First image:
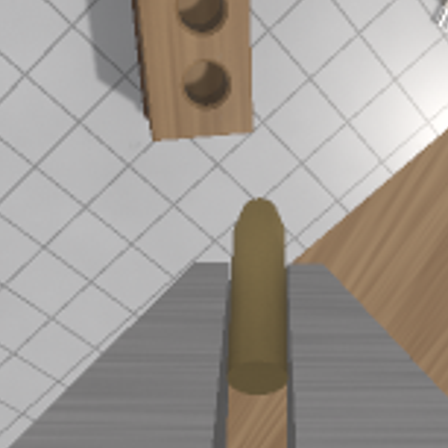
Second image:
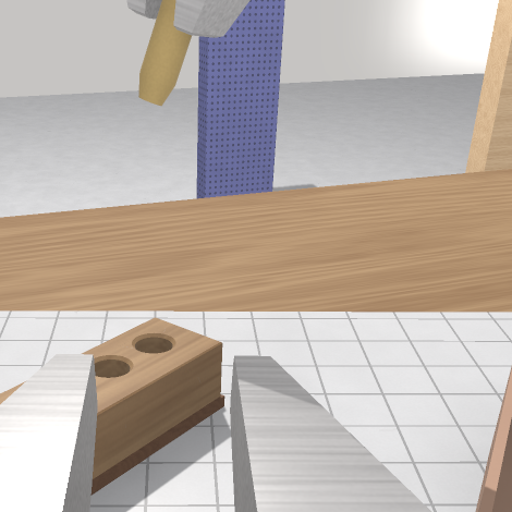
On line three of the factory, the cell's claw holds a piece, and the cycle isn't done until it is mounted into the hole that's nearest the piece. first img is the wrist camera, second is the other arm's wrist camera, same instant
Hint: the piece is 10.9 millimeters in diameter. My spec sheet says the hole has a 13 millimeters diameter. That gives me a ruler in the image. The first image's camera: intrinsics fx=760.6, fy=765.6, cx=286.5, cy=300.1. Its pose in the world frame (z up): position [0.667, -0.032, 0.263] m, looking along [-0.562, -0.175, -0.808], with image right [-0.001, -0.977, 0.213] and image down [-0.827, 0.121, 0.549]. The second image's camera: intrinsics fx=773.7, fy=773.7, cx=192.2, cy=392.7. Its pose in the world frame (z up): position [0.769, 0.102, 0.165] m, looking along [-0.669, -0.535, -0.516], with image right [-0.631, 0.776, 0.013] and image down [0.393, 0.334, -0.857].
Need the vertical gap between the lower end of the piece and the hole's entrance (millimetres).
78 mm

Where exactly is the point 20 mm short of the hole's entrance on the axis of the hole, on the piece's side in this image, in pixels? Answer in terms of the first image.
(215, 108)

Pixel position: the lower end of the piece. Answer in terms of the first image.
(259, 210)

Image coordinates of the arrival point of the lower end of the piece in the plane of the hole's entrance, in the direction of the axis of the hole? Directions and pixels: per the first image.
(211, 89)

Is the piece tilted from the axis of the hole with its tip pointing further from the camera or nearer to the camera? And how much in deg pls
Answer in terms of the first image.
Nearer, 13°

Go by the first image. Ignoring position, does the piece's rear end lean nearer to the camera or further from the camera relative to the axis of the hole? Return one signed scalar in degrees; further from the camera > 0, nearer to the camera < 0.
+13

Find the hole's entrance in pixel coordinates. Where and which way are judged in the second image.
(153, 343)

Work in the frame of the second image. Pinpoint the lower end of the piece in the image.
(150, 101)

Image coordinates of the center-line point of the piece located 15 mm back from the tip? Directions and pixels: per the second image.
(167, 48)

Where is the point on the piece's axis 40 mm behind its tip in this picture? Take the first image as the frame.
(257, 368)

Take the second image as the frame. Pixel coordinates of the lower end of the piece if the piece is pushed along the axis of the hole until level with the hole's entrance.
(153, 340)

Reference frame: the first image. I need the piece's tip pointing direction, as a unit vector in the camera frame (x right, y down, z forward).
[-0.01, -0.78, 0.63]

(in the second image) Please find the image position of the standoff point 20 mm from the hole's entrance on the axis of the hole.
(152, 288)

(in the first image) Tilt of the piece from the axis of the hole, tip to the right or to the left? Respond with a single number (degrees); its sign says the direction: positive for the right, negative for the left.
+16

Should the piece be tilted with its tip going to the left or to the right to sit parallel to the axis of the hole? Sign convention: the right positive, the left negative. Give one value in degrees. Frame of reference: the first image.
-16

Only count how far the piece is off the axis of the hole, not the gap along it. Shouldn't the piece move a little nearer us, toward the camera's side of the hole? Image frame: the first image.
Yes

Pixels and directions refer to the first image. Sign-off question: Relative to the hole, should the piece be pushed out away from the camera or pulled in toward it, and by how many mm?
In toward the camera, 2 mm

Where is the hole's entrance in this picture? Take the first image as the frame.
(206, 85)
